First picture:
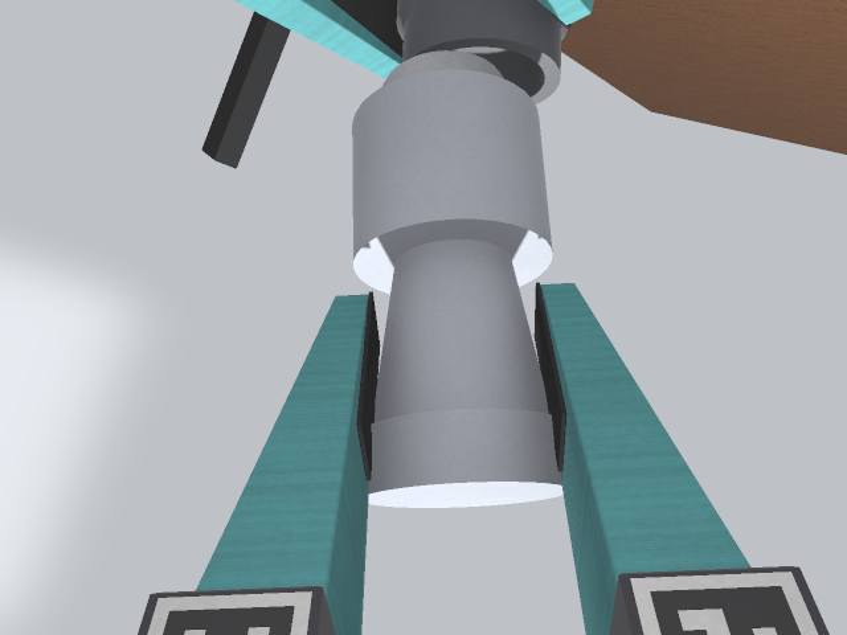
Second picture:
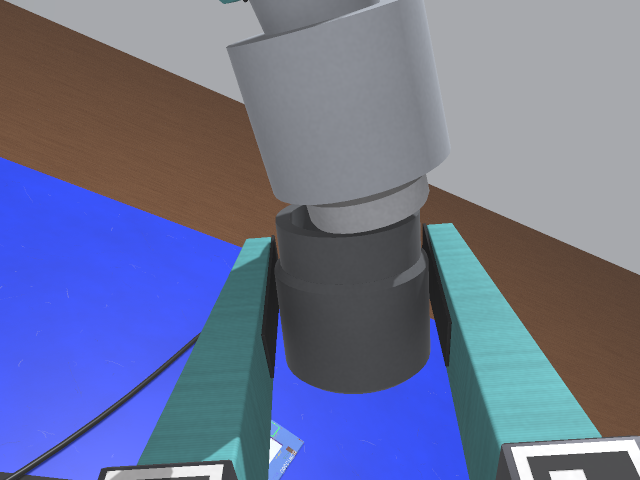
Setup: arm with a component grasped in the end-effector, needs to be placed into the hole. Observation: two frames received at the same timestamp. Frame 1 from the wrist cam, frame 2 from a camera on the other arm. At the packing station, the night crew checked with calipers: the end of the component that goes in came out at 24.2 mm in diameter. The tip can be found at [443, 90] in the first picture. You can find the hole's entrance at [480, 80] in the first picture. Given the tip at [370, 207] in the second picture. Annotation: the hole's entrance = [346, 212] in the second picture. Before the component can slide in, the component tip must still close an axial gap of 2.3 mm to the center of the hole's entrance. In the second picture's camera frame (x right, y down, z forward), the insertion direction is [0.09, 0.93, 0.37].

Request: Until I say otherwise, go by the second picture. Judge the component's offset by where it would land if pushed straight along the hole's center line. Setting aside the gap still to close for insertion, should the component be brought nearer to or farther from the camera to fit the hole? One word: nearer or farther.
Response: farther
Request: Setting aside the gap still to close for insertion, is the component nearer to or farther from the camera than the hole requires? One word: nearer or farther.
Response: nearer
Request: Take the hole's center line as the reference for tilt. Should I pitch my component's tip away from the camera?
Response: No.
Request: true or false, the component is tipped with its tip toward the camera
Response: false
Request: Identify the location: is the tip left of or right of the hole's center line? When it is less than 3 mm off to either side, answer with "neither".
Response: Right
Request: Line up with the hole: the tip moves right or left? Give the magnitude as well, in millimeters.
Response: Left, 4.8 mm
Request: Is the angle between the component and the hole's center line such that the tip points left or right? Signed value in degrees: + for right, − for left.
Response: 10
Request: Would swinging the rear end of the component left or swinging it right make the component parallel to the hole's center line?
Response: Right
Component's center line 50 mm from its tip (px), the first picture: [456, 338]
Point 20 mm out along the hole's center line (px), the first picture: [477, 180]
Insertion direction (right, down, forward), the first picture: [0.04, -0.99, 0.16]
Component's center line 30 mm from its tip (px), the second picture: [331, 55]
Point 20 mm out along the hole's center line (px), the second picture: [339, 115]
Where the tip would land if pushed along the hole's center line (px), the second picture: [370, 218]
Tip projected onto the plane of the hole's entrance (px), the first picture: [443, 79]
